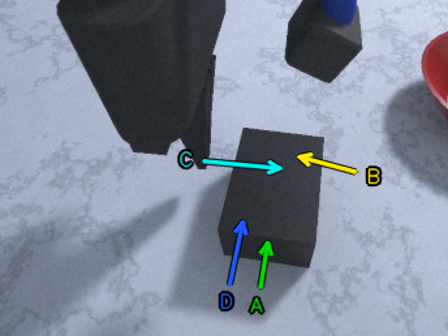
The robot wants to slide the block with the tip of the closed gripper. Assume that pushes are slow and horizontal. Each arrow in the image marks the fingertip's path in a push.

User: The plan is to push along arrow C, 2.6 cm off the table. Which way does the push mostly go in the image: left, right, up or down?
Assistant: right

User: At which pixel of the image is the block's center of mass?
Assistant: (274, 195)

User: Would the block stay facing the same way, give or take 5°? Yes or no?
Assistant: No
